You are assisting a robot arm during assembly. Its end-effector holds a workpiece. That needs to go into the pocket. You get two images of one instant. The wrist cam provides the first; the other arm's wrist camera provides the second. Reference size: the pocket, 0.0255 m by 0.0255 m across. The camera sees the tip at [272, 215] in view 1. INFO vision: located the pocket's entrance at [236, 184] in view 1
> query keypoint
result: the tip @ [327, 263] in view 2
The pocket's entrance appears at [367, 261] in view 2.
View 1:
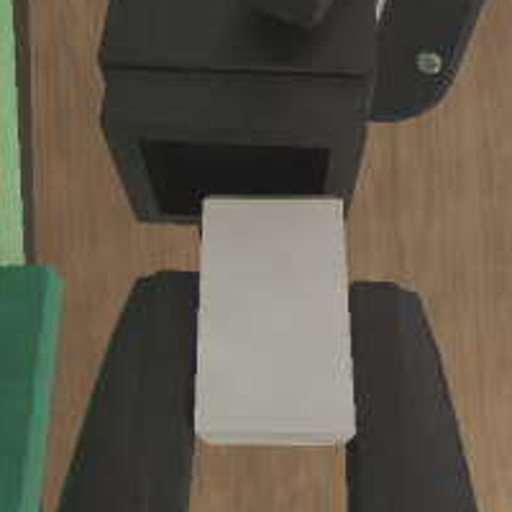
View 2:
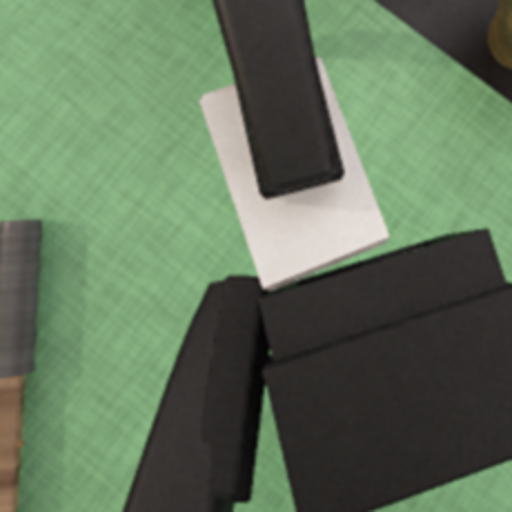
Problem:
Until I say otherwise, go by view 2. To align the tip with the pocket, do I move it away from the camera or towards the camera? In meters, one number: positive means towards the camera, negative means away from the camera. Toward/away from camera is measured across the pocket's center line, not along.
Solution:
-0.0056

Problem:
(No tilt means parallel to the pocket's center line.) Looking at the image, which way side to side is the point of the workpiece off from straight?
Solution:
Right

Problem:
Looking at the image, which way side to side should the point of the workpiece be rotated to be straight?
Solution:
Left

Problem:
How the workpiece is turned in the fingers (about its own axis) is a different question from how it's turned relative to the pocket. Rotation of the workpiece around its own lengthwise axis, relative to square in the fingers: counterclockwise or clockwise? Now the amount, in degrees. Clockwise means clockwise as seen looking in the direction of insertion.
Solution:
0°

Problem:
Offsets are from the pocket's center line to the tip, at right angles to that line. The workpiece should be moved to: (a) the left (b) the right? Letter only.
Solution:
b

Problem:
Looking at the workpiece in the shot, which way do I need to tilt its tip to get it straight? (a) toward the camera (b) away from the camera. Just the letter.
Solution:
a

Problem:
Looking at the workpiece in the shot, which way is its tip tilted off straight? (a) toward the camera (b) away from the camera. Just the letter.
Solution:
b
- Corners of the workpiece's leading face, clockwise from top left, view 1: [210, 196], [335, 196], [326, 231], [217, 231]
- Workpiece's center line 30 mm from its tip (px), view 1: [273, 438]
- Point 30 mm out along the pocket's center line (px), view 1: [219, 410]
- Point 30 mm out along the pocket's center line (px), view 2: [319, 93]
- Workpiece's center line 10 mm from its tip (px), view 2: [305, 203]
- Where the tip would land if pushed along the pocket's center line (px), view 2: [330, 274]
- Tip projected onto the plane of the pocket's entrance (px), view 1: [272, 204]

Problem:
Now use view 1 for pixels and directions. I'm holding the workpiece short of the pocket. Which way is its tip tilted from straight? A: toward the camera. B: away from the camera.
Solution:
A

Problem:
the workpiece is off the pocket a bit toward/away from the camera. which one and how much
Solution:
away, 6.4 mm
